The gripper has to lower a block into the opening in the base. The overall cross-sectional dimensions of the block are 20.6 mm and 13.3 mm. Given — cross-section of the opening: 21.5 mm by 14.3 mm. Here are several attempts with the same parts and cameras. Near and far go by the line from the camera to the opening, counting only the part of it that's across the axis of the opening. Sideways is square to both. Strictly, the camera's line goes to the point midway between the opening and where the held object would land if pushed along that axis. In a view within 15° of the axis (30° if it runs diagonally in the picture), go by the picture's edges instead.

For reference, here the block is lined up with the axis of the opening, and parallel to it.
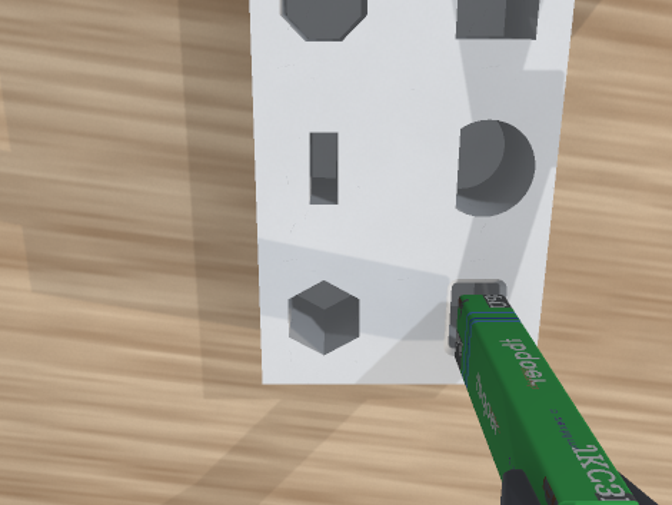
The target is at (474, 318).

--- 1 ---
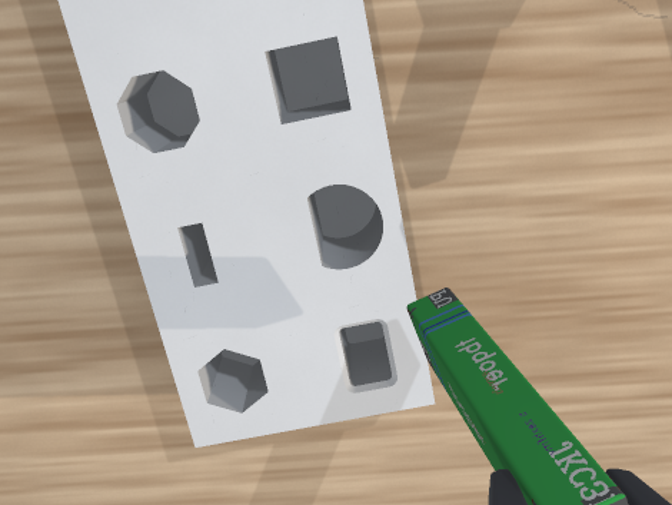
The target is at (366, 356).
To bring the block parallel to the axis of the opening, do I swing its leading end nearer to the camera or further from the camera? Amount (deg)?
4° further
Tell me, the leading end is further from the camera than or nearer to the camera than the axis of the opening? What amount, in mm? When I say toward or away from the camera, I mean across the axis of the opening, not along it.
16.5 mm nearer
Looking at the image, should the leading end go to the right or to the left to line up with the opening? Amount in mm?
23.5 mm left
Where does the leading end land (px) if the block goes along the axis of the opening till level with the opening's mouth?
(427, 295)
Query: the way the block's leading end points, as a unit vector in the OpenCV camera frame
[-0.17, -0.33, 0.93]
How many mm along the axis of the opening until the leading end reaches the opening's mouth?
23.5 mm

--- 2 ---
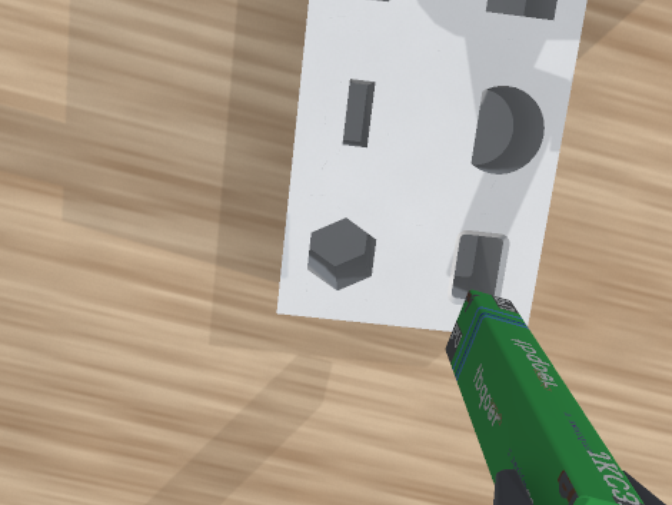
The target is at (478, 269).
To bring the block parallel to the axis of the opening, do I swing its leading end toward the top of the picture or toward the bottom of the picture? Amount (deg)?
7° down
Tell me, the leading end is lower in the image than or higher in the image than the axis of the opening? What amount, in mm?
9.9 mm lower
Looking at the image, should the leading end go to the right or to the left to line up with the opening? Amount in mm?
6.2 mm right
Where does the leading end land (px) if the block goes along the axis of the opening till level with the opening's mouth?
(458, 299)
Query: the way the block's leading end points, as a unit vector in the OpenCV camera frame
[-0.02, -0.32, 0.95]
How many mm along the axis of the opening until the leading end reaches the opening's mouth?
28.3 mm

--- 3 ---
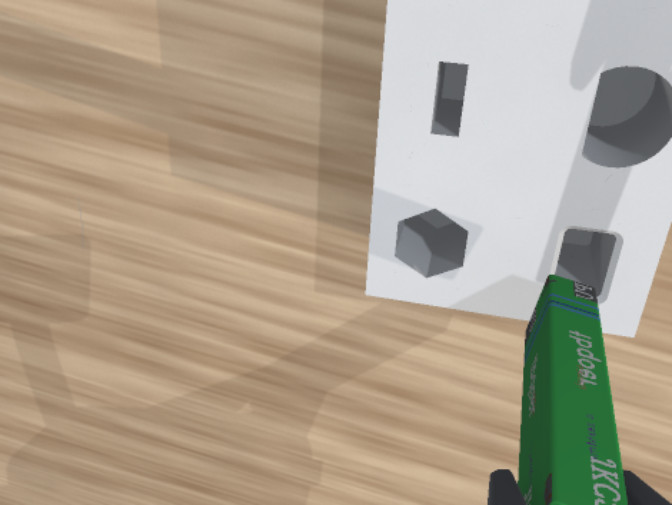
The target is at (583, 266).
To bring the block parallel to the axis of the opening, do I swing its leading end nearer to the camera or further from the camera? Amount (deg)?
6° nearer
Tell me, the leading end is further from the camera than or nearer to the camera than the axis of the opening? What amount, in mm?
5.1 mm further
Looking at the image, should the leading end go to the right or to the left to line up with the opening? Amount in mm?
8.1 mm right
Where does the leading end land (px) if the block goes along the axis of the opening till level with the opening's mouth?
(556, 284)
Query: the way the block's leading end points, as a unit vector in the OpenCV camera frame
[0.27, -0.39, 0.88]
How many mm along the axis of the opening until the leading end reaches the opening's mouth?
14.7 mm

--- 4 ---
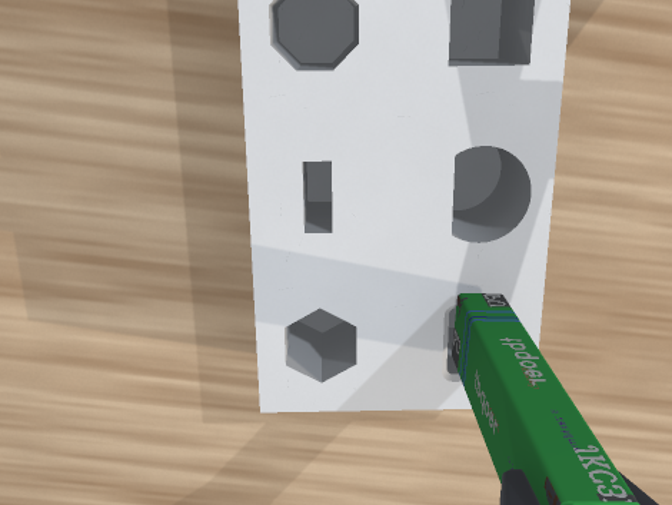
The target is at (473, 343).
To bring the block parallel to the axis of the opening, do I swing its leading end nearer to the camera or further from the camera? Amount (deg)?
1° further
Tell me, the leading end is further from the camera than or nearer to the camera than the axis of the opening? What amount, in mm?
5.9 mm nearer
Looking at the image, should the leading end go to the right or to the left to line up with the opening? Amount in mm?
3.2 mm left
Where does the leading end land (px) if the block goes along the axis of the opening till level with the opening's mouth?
(475, 322)
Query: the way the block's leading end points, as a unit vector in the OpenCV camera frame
[-0.02, -0.32, 0.95]
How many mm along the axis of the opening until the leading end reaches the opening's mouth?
2.6 mm

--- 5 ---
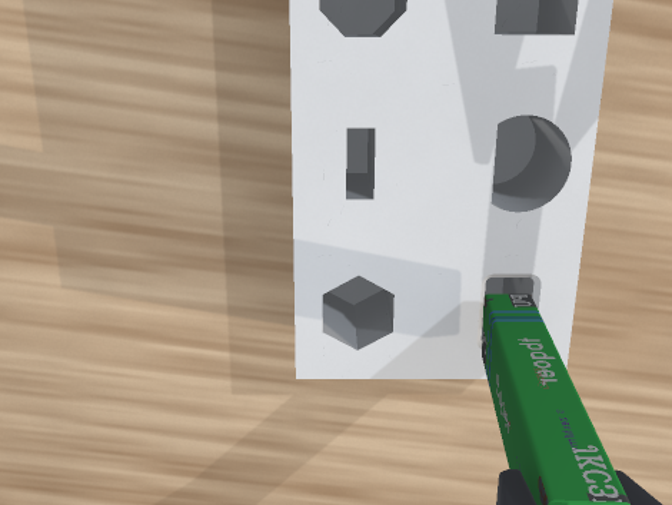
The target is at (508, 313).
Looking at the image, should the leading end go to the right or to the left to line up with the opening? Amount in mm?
2.5 mm right
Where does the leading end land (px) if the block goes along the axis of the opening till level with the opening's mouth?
(499, 315)
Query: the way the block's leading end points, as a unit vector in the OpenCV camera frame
[0.08, -0.32, 0.94]
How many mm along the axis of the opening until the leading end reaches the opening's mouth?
7.8 mm
